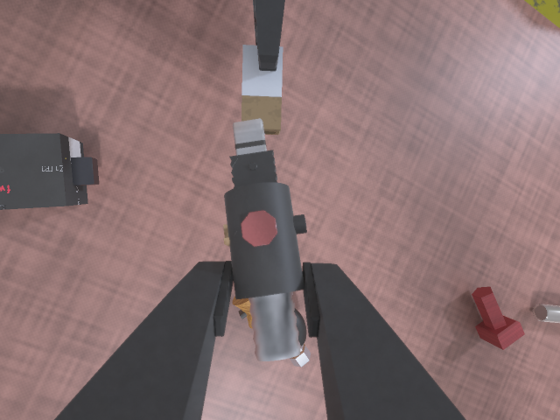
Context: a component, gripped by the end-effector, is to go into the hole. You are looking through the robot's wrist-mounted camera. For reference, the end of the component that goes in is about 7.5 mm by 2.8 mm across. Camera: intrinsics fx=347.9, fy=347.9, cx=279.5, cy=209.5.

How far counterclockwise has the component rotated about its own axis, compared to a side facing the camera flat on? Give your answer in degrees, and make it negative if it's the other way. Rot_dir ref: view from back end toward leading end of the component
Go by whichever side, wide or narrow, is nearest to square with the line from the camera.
4.1

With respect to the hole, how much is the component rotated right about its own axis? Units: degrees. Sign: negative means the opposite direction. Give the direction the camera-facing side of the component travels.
-4.9

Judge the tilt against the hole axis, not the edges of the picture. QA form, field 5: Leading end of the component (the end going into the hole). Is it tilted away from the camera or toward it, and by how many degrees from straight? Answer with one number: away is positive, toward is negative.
14.2°

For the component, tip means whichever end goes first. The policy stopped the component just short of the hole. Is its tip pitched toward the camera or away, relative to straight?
Its tip is pitched away from the camera.

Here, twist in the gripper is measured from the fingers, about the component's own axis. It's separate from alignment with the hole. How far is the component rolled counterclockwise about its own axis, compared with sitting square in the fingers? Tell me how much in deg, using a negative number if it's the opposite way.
4.3

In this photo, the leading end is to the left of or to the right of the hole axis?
left

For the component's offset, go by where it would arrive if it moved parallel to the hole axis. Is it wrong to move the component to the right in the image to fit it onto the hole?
No

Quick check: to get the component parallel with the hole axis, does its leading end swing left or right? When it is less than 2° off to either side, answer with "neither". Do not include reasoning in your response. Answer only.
right

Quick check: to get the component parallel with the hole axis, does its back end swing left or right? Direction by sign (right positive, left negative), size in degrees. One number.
-8.5

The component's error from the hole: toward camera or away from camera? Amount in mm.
Toward camera, 16.5 mm.

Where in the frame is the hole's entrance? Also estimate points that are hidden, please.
(261, 132)

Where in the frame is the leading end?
(247, 122)

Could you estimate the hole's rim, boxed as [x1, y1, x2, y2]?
[246, 130, 275, 134]

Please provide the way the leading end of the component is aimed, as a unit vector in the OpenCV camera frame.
[-0.14, -0.97, 0.21]

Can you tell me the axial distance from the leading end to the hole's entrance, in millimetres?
1.0 mm

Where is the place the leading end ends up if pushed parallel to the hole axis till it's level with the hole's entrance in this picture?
(247, 118)

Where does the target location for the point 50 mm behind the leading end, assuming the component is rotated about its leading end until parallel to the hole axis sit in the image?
(243, 322)
